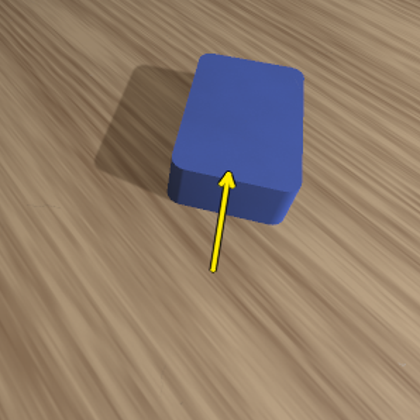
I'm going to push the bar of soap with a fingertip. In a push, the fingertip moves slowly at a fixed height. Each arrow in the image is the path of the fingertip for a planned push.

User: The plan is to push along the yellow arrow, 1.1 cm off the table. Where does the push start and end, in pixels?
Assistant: From [213, 270] to [228, 174]

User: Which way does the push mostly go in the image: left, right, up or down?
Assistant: up

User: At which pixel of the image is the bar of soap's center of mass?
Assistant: [238, 131]

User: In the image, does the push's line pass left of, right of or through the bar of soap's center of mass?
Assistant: Through it

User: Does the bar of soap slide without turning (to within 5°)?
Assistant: Yes.
